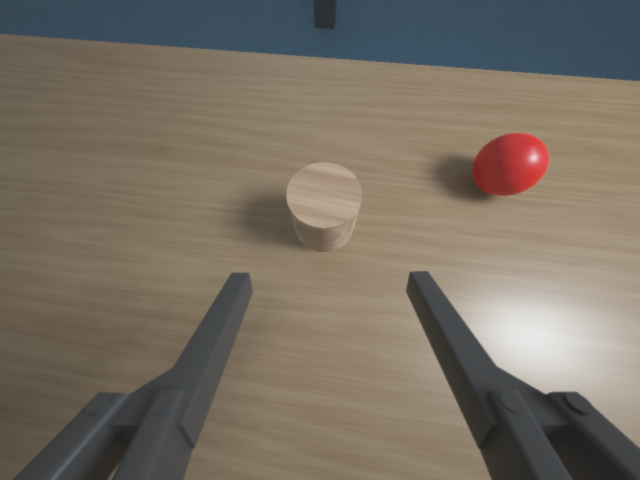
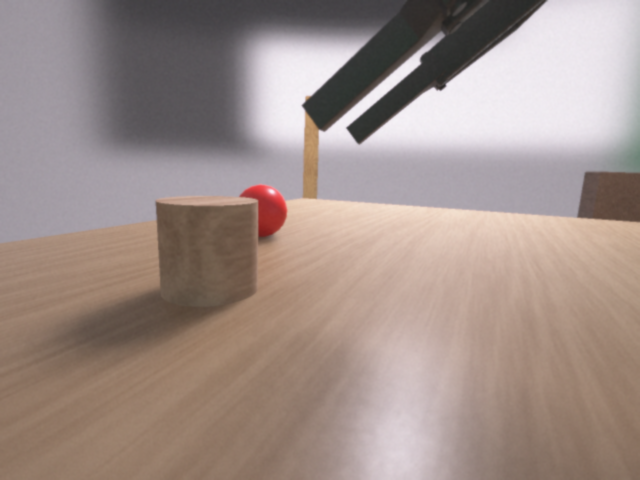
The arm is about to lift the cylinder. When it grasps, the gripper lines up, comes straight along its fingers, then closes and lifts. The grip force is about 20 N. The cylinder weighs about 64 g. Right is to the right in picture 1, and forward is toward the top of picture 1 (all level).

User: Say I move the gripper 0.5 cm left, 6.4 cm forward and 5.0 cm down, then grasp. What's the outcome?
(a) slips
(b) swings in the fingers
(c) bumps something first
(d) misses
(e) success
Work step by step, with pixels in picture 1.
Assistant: Open fingertips: (273, 209) and (367, 208)
Their height above the table: 3.7 cm
Way in: clear.
The fingers overlap it by 2.4 cm from their tips.
Width at the pads: 5.1 cm
Once gripped, the pads press on it head-on.
Weight: about 64 g
Center of mass: (324, 210)
The pads can hold that.
Answer: e
